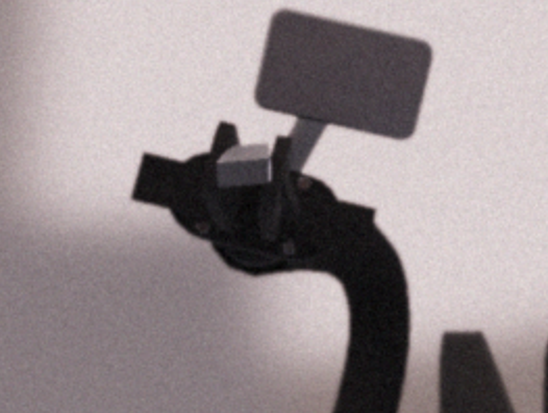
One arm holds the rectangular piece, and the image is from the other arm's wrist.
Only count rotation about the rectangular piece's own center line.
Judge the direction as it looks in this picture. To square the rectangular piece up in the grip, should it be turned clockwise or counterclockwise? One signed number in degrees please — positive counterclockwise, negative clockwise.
-18.6
